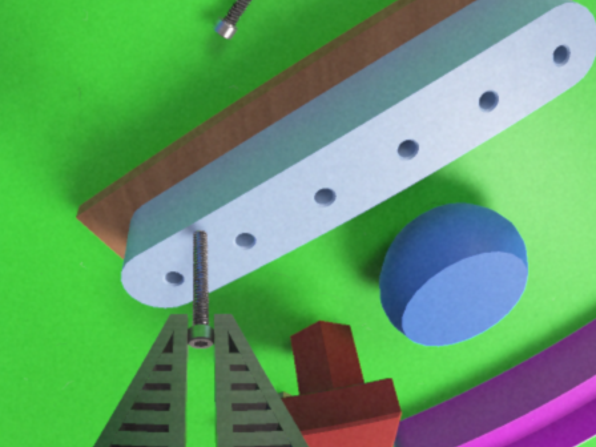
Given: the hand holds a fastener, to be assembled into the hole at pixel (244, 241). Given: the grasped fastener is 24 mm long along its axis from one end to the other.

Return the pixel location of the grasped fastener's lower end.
(200, 233)

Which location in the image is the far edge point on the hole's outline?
(244, 248)

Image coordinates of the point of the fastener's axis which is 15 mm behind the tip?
(200, 298)

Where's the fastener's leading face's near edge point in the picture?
(199, 229)

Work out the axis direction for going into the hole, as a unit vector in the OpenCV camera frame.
[0.00, -0.59, 0.81]

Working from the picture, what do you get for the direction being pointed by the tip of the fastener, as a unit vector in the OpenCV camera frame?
[0.00, -0.72, 0.69]

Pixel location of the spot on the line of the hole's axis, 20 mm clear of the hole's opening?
(252, 317)

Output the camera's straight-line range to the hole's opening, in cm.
10.0 cm

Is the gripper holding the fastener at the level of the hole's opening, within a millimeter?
Yes

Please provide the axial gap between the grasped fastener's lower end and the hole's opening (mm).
0 mm

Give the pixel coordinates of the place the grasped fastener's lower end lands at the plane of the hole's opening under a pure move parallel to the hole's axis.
(200, 232)

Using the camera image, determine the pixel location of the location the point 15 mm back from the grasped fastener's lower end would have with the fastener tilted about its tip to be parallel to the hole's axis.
(200, 289)

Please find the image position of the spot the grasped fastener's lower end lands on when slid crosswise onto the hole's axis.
(244, 242)

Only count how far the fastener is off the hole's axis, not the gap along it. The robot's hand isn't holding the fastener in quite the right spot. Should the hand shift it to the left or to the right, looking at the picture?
It should shift it to the right.

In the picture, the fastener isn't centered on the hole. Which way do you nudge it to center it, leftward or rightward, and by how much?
Rightward, 9 mm

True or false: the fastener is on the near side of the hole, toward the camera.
True

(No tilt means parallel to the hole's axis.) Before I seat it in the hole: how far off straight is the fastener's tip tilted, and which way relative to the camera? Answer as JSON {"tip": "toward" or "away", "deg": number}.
{"tip": "toward", "deg": 10}

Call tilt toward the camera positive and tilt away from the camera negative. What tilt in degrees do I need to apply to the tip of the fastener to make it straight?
-10°
